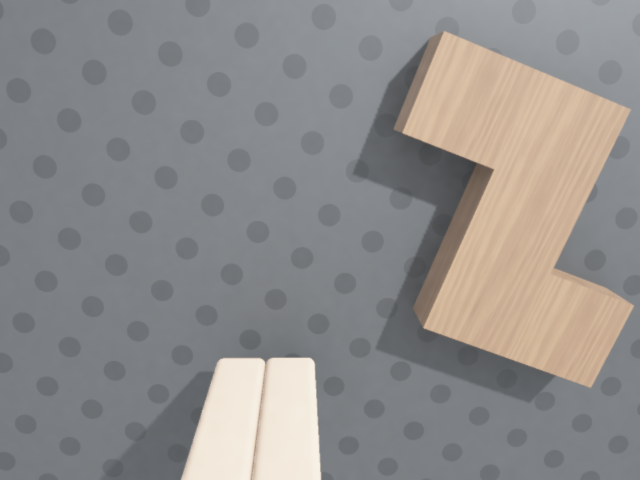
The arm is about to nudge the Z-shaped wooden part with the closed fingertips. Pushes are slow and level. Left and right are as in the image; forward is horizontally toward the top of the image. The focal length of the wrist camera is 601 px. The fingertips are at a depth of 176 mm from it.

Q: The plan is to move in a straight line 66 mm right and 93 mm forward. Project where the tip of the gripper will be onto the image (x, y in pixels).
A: (514, 51)

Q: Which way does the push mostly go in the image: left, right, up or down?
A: up

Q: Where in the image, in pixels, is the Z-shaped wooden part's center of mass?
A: (512, 217)

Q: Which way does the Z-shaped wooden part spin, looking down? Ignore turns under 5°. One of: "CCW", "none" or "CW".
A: CW
